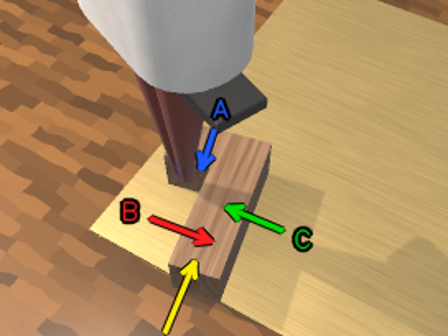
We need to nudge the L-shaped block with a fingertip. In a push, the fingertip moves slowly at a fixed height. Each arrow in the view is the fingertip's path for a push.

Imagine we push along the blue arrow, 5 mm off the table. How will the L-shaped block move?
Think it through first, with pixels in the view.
The push goes from (213, 130) to (201, 168).
In the view, it goes mostly down.
The center of mass is at (216, 200). Projected to the push's height, it's at (217, 208).
The push's line passes left of the center of mass.
Pushing down, left of the center of mass, turns it counterclockwise.
Answer: It slides, and turns counterclockwise by about 10° (seen from above).
